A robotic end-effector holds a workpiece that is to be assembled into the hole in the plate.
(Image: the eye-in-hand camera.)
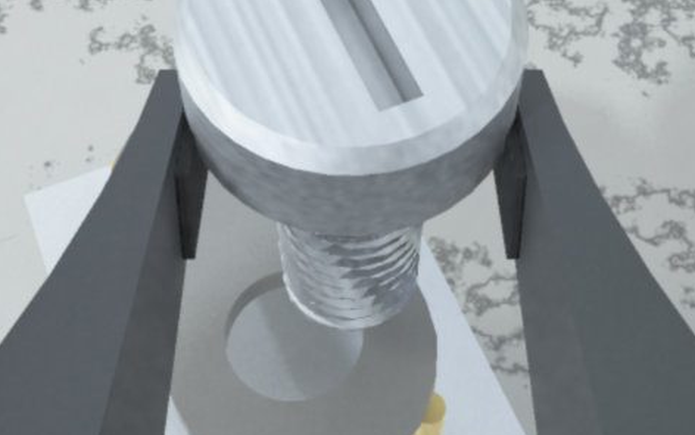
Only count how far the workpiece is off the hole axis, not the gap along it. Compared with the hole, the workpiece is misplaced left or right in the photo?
Right
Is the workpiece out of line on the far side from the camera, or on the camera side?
On the far side from the camera, 5.6 mm.
